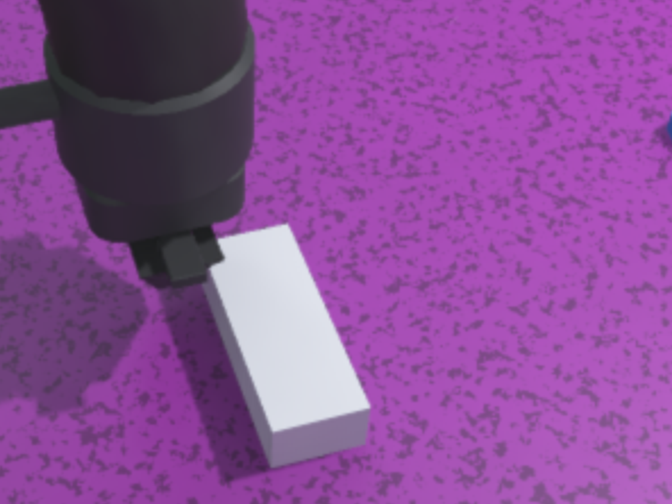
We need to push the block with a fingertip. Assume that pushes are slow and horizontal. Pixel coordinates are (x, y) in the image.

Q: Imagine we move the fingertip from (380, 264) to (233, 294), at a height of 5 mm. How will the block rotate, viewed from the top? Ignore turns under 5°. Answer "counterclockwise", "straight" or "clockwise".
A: counterclockwise

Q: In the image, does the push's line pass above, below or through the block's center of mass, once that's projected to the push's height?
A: Above it

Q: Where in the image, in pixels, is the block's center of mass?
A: (279, 340)

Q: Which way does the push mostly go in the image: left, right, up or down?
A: left
